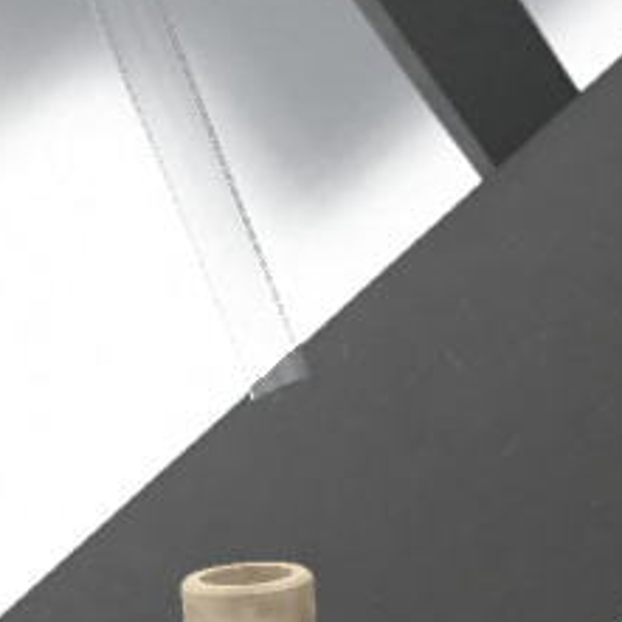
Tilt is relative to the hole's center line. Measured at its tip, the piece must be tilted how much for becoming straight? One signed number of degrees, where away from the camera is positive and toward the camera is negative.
+6°

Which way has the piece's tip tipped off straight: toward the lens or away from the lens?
Toward the lens, by 6°.

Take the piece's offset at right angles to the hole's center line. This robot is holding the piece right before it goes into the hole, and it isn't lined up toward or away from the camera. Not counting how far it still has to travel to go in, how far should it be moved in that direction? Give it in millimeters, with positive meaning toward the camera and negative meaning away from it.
+7.2 mm

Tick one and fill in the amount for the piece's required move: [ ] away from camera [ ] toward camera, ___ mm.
Toward camera, 7.2 mm

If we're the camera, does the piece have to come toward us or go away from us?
toward us

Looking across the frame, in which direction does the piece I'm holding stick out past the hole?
To the right.

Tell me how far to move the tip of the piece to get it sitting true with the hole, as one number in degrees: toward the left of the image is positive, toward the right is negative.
19°

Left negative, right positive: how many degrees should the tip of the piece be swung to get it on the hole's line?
-19°
